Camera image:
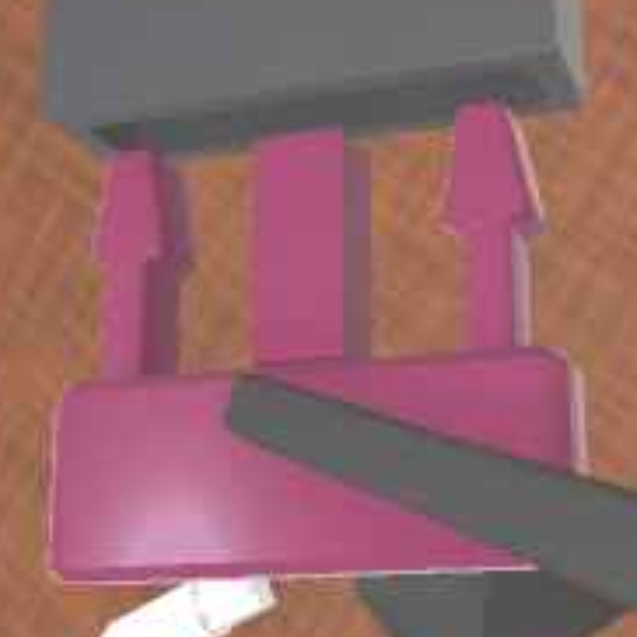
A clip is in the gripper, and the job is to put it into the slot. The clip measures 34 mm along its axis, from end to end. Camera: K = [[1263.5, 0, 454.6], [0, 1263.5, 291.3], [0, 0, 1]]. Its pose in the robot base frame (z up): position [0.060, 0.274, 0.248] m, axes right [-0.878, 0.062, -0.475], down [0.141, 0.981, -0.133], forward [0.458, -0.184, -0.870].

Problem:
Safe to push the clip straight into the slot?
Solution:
Yes. It's lined up and straight, so guide it straight in.

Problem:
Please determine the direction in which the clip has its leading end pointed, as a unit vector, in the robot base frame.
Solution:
[0.00, -1.00, -0.07]

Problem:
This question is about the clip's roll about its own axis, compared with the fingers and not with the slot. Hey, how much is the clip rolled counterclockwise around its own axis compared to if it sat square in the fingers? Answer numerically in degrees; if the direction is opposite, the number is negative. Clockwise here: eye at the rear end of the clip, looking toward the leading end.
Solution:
0

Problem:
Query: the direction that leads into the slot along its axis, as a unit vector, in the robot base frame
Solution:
[0.00, -1.00, -0.07]

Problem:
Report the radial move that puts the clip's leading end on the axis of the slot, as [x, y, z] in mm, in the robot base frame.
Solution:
[0.0, 0.0, 0.0]

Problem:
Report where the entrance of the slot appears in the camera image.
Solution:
(313, 116)

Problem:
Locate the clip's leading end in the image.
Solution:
(313, 144)

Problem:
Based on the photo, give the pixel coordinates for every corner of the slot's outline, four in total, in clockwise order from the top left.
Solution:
(82, 128), (530, 66), (550, 103), (129, 159)

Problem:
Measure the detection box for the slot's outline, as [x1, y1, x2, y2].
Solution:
[82, 66, 550, 159]

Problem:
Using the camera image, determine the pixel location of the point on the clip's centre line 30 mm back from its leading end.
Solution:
(313, 517)

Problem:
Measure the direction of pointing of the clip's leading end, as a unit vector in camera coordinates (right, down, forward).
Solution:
[-0.03, -0.97, 0.25]

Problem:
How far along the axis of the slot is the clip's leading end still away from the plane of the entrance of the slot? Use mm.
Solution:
2 mm

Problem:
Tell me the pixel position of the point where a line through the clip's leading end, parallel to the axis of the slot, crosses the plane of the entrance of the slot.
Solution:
(313, 116)
